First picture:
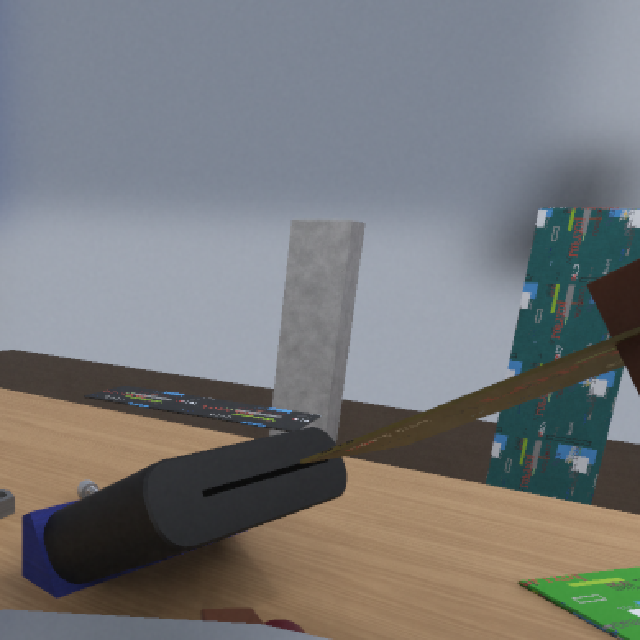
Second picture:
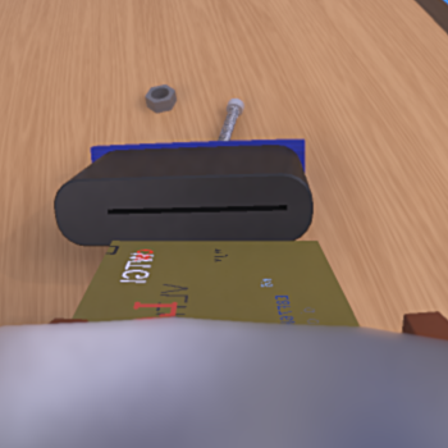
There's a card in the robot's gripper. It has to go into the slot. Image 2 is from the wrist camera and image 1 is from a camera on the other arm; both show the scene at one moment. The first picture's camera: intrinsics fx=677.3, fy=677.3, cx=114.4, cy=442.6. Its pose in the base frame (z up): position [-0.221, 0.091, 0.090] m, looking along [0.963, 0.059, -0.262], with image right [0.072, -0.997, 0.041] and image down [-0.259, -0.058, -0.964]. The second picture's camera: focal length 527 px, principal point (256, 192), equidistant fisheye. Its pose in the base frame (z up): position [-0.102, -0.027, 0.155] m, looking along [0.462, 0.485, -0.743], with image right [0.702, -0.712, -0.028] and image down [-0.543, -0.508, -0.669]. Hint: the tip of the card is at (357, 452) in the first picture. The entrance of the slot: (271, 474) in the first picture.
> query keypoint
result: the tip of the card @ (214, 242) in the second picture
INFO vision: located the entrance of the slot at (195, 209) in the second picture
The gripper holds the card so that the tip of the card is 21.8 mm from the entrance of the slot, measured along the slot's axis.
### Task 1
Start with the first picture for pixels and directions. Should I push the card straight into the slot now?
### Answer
No. Tilt the card's back end 4.2° nearer to the camera, pivoting on its tip. Twist it 2.7° anticlockwise, as seen from its back end. Move the card 3 mm toward the top of the picture and 7 mm nearer to the camera. Then slide it straight in.
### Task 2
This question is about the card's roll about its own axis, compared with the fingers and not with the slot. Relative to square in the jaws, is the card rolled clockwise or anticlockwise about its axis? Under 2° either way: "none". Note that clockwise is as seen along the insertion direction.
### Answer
Clockwise
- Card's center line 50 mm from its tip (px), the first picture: (578, 369)
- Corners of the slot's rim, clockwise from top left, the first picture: (203, 490), (325, 456), (327, 461), (205, 496)
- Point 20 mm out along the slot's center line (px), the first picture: (332, 450)
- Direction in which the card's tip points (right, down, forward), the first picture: [-0.63, 0.34, 0.70]
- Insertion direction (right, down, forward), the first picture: [-0.58, 0.33, 0.75]
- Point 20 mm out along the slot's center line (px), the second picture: (186, 232)
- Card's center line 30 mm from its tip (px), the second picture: (213, 293)
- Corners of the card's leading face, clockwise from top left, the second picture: (117, 240), (312, 240), (312, 243), (117, 243)
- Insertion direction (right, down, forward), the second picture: [0.01, -0.27, 0.96]
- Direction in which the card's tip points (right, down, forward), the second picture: [-0.07, -0.26, 0.96]
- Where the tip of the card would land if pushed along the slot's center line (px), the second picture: (220, 216)
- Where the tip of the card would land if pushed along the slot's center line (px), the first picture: (291, 477)
